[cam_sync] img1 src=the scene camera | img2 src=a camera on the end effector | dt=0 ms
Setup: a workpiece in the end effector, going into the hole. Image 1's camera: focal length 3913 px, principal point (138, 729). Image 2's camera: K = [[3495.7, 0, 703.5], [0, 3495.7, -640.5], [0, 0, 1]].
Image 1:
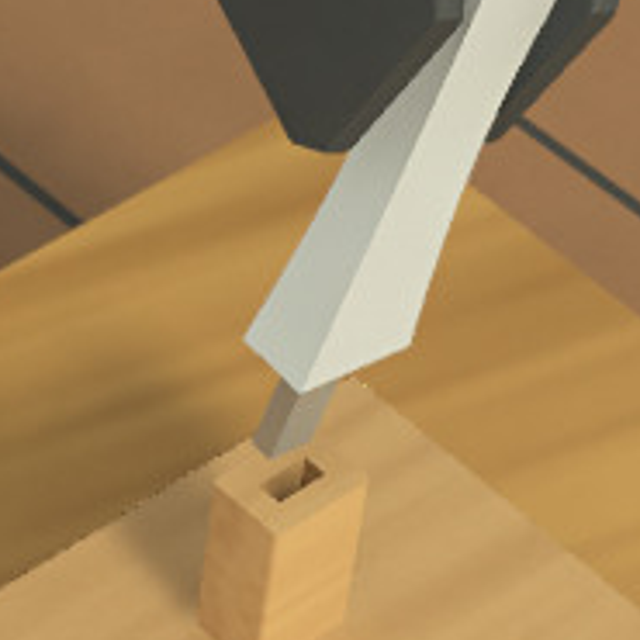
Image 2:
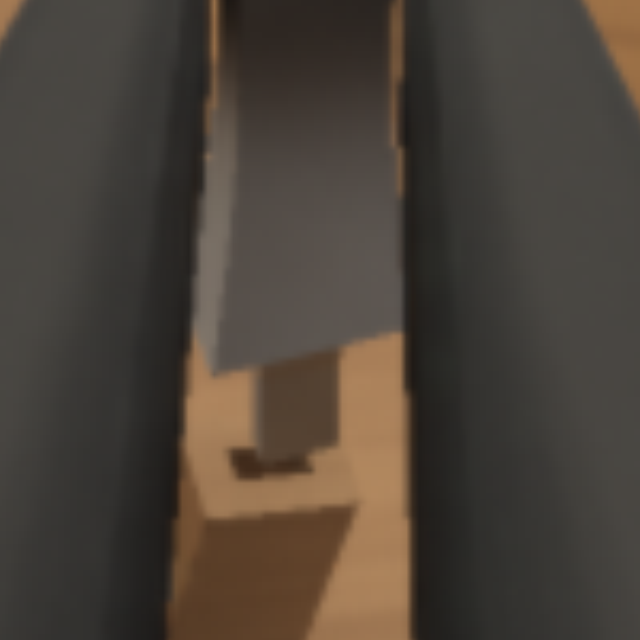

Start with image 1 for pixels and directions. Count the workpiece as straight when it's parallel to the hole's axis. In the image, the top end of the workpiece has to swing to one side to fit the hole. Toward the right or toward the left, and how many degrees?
Toward the left, 12°
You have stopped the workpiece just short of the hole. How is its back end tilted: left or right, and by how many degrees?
Right, 12°
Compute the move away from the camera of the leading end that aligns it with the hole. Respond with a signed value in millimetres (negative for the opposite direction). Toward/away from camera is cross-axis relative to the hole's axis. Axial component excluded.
-0.5
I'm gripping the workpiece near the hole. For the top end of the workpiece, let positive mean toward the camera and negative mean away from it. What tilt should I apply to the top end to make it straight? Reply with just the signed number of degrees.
5
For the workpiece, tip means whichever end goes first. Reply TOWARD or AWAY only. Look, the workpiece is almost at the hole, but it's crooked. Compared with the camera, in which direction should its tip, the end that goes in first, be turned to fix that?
AWAY
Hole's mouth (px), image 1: (292, 479)
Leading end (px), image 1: (280, 442)
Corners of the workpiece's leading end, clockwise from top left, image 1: (250, 443), (292, 424), (310, 442), (268, 461)
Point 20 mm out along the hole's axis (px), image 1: (330, 236)
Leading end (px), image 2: (294, 444)
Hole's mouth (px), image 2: (270, 461)
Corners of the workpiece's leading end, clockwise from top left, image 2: (251, 441), (327, 422), (337, 447), (261, 466)
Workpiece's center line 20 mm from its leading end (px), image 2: (303, 122)
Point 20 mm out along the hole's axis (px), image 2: (376, 167)
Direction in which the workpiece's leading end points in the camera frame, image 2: [-0.08, 0.87, 0.49]
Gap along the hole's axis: 2.5 mm
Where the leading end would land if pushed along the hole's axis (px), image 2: (281, 479)
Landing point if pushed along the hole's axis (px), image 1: (276, 471)
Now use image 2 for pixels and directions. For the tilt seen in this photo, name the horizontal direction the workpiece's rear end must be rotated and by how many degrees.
Right, 13°
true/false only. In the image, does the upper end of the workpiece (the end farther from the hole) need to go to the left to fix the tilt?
false
